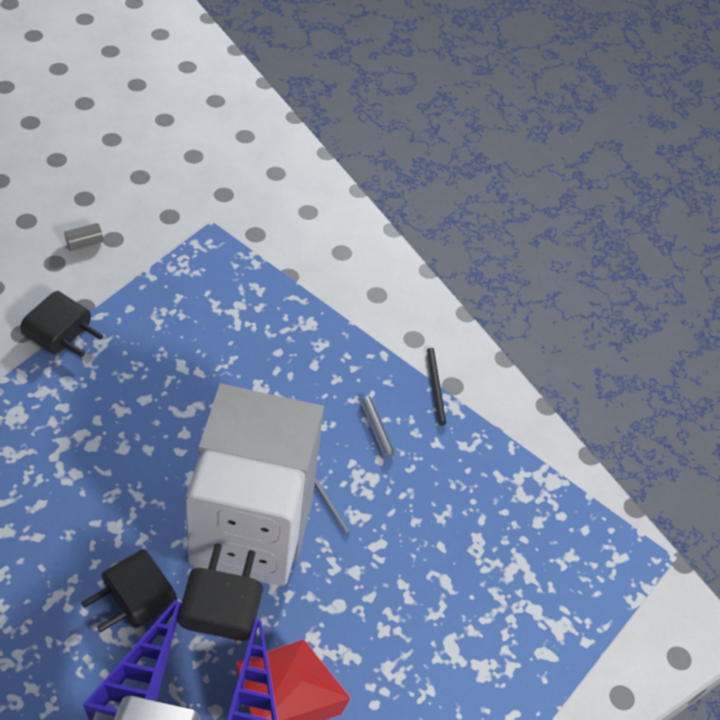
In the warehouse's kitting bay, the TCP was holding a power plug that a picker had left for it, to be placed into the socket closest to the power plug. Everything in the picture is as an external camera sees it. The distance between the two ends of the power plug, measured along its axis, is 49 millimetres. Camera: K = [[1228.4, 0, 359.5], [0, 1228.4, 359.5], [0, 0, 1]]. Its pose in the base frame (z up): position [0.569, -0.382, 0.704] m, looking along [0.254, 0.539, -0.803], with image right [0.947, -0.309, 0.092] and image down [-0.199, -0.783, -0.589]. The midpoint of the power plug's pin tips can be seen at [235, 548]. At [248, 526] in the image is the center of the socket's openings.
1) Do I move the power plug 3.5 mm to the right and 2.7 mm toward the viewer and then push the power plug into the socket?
No. Swing the power plug's back end 3° toward the viewer, pivoting on its tip. Then make that move, and push it straight in.

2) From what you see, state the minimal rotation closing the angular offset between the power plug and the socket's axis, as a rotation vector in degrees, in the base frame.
[-2, 1, -1]

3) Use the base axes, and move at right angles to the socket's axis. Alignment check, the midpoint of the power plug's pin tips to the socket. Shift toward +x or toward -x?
+x

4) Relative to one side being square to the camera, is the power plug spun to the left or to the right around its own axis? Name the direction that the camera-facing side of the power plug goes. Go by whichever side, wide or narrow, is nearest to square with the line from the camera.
left
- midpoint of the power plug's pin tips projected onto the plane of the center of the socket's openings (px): [241, 526]
